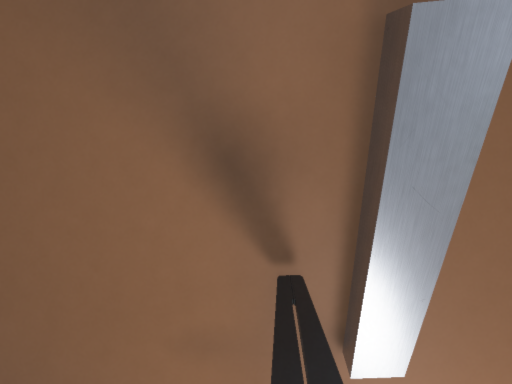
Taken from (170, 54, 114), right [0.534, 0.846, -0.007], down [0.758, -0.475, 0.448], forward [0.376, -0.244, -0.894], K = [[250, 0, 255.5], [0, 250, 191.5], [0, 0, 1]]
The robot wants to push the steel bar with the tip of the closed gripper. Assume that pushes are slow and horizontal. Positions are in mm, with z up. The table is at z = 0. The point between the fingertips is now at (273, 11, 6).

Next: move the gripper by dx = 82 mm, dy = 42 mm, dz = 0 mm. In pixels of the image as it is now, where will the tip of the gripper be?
(404, 330)

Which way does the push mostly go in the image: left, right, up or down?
right

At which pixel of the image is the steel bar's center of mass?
(397, 247)

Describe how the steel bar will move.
It slides, and turns counterclockwise by about 20° (seen from above).
